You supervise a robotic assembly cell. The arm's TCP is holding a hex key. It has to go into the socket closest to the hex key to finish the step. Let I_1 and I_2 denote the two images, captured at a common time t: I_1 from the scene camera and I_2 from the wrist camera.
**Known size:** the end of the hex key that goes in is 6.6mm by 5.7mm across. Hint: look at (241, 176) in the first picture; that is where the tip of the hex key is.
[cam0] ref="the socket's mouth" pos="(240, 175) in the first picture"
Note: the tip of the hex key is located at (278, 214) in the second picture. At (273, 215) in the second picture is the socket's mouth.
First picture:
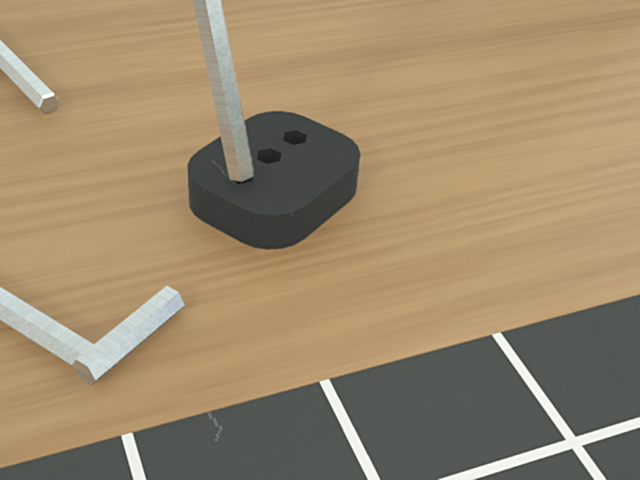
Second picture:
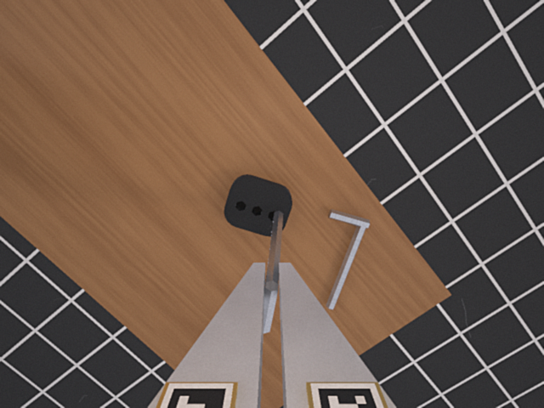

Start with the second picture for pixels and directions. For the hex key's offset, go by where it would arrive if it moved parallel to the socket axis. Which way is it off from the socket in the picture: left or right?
Right
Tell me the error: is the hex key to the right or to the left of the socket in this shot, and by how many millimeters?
To the right, 3.4 millimeters
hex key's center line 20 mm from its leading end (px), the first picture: (226, 99)
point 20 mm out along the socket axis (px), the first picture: (241, 105)
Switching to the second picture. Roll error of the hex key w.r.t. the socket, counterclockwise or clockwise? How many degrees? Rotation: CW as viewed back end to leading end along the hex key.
10° counterclockwise
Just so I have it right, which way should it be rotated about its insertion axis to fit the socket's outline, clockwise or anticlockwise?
Clockwise
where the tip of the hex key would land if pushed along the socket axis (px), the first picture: (241, 184)
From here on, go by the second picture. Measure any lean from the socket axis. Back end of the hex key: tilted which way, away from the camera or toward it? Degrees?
Away from the camera, 12°
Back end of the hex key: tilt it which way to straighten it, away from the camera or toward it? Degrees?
Toward the camera, 12°
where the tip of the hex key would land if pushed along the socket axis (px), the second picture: (278, 213)
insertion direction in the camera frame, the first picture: [-0.06, 0.75, 0.65]
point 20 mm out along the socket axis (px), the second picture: (273, 226)
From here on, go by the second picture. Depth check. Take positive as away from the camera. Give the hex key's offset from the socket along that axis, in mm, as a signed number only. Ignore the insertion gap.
-1.5
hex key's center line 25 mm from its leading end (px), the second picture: (276, 237)
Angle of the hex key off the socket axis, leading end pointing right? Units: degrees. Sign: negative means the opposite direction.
4
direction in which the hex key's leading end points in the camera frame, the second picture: [0.07, -0.47, 0.88]
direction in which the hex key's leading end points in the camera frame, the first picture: [0.12, 0.83, 0.55]
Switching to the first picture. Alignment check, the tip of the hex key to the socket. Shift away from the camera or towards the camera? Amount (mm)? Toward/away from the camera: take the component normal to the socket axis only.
3.7 mm away
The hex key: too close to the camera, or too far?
Too close
